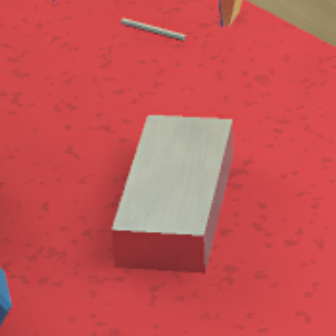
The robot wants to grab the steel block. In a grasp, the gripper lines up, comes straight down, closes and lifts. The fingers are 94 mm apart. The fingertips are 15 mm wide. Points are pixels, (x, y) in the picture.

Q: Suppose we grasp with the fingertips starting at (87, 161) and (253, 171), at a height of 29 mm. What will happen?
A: The fingers miss it, and close on air.
